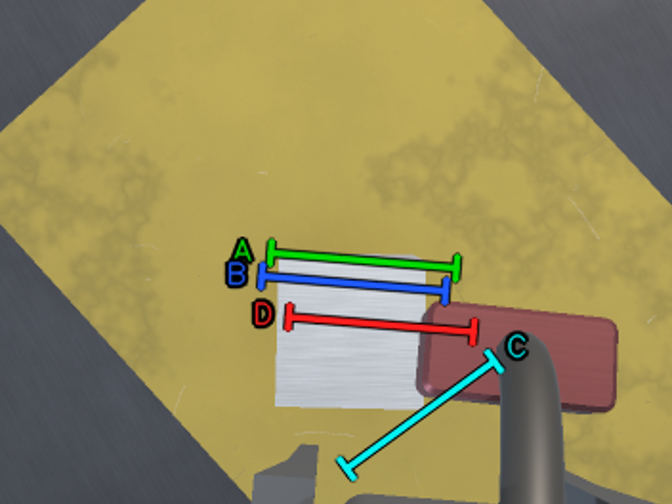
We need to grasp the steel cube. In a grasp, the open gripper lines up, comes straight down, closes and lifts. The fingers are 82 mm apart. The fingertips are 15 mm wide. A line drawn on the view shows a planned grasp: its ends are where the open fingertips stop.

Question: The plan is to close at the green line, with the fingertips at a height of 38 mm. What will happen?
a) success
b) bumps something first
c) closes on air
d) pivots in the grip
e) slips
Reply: d
